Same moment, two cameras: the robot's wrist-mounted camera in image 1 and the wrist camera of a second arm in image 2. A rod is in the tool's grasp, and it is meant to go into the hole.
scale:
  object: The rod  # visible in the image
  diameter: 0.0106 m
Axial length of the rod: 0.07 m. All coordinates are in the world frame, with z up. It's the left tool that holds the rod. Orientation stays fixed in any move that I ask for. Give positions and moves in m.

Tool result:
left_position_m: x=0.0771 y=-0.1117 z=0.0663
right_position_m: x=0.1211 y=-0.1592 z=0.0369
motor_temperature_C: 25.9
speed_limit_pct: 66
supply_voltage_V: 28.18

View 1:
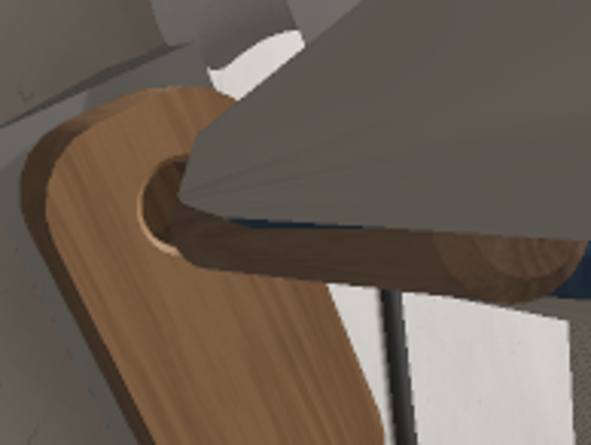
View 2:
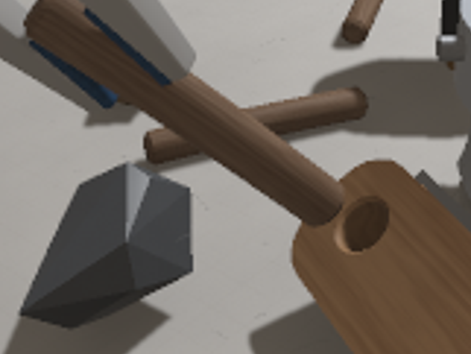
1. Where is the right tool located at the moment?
x=0.1211 y=-0.1592 z=0.0369
